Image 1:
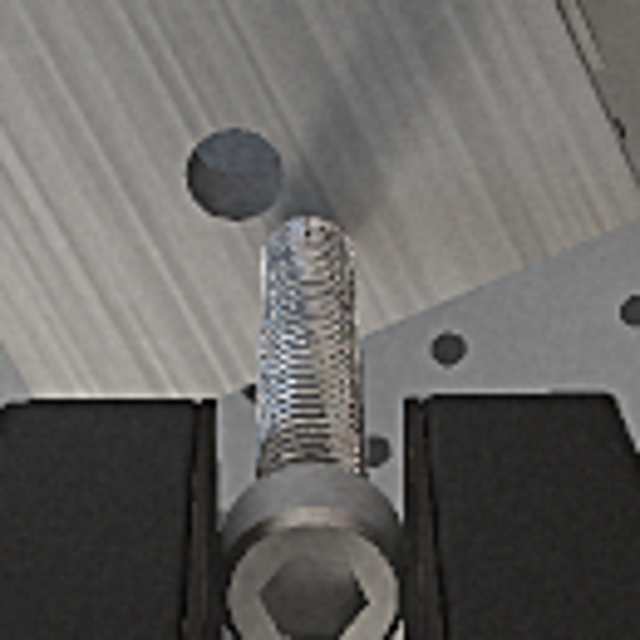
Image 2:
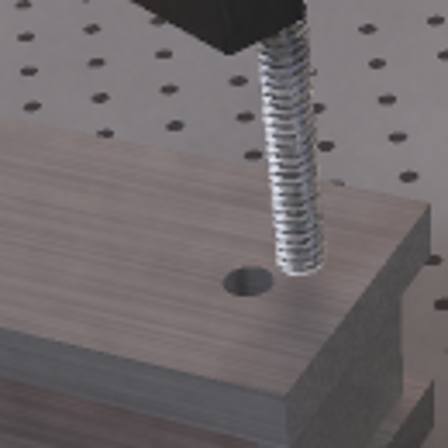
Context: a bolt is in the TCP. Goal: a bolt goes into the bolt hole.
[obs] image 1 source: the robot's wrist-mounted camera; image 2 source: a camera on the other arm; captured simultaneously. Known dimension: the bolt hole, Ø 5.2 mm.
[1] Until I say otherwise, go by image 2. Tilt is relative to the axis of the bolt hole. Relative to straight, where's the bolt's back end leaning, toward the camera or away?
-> It's leaning away from the camera.
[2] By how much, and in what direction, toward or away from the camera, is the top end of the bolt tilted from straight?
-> 2° away from the camera
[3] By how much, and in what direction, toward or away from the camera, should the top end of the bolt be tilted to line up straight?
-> 2° toward the camera
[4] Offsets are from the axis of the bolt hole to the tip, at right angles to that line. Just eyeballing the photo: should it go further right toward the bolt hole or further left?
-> It should go further left.
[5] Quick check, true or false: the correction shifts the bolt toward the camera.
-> False
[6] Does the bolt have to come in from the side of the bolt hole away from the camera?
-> No
